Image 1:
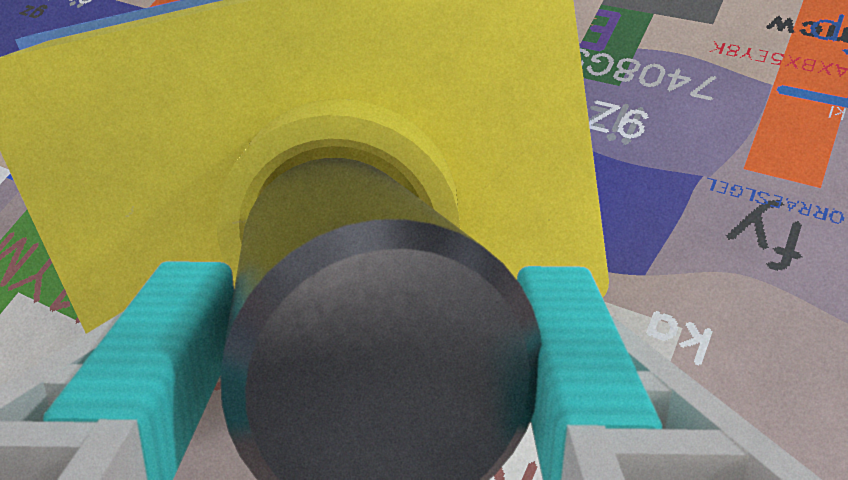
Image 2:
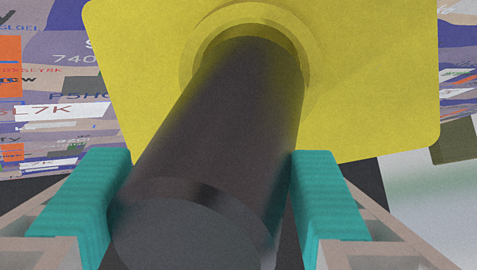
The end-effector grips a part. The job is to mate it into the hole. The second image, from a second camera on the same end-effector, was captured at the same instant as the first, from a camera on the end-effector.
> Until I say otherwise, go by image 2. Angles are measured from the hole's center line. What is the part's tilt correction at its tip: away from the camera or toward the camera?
The tip needs 10.8° away from the camera.
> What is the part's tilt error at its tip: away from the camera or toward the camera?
The tip is off by 10.8° toward the camera.
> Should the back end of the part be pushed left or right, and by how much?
Right, 13.2°
